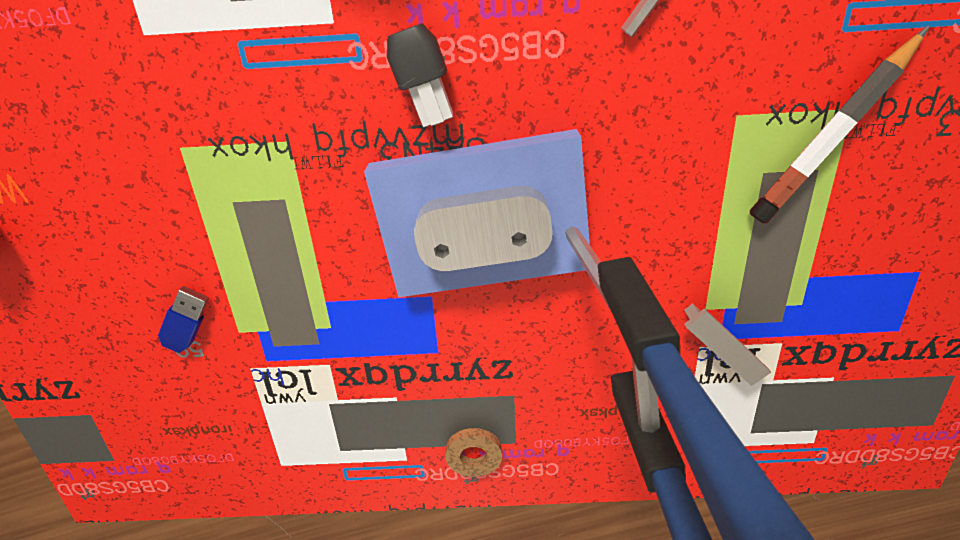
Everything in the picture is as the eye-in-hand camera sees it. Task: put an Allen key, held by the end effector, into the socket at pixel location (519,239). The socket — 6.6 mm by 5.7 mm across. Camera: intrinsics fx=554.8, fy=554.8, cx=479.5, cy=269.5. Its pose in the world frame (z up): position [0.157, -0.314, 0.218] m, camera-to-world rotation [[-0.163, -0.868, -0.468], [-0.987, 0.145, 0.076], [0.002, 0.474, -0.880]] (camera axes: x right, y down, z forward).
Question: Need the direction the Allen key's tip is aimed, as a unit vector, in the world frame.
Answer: [-0.07, 0.08, -0.99]

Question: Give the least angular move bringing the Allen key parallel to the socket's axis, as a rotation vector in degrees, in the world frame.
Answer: [-4, -4, 0]

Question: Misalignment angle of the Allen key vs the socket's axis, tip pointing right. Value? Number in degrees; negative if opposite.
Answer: -5

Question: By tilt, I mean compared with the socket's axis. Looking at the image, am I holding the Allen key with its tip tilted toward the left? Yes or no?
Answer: Yes

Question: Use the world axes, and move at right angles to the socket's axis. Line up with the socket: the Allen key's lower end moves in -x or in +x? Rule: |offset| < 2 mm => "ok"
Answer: ok

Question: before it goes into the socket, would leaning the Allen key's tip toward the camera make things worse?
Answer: no

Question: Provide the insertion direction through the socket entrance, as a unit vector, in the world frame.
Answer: [0.00, 0.00, -1.00]

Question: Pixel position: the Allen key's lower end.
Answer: [571, 232]

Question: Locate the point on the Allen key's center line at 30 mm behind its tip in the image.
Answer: [591, 262]

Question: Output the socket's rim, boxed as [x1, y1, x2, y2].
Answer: [511, 232, 526, 246]

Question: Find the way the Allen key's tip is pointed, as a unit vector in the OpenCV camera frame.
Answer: [-0.06, -0.40, 0.92]

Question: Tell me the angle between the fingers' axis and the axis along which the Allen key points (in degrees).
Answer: 4 deg

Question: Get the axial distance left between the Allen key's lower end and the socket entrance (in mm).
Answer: 1.4 mm

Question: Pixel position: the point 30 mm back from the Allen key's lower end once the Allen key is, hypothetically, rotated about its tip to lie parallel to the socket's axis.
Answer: [585, 269]

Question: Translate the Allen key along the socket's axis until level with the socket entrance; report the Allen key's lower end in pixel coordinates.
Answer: [571, 231]

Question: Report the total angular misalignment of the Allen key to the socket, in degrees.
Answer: 6 deg
